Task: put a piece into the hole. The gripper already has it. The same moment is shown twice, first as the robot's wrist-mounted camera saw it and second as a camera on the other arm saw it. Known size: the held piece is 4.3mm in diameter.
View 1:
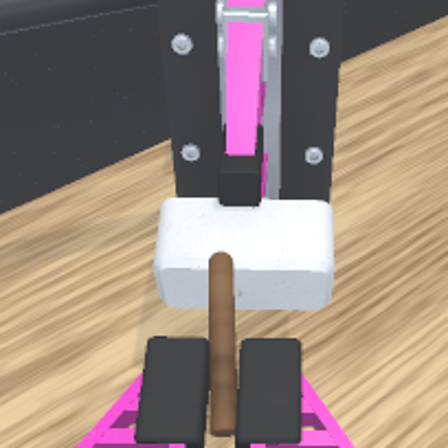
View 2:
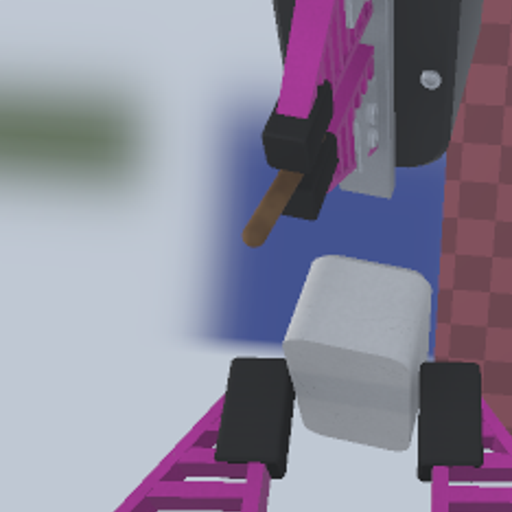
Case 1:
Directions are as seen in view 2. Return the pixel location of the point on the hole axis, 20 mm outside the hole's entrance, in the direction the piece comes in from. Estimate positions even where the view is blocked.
x=410, y=216
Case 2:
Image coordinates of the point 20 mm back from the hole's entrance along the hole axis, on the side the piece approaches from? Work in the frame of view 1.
x=225, y=385
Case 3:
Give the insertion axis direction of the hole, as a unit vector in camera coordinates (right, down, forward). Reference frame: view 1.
[0.00, -0.80, 0.60]
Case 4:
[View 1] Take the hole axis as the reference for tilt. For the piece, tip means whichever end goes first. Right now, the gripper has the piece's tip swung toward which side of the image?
Left
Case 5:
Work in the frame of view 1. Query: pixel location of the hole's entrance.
x=231, y=293
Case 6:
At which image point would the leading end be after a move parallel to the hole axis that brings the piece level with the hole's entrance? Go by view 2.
x=234, y=278
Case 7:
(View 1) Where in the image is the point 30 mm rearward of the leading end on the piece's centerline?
x=224, y=428
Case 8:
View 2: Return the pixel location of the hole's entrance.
x=383, y=309
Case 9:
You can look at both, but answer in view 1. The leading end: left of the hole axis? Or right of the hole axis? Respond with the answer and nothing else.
left
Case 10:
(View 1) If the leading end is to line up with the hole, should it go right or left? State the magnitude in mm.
right, 2 mm
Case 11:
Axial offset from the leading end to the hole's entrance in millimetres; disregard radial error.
7 mm
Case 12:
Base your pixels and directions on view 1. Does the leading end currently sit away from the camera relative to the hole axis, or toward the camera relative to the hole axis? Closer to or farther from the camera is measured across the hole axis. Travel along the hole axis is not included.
toward
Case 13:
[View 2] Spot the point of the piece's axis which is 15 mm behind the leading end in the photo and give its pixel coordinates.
x=283, y=186
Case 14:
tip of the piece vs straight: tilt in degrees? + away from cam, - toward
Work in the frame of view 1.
-5°
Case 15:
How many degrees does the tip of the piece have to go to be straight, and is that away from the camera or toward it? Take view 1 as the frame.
5°, away from the camera
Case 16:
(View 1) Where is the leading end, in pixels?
x=220, y=252
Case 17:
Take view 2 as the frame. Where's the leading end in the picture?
x=249, y=244
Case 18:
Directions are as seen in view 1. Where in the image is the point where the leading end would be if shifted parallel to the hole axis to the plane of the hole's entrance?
x=223, y=218
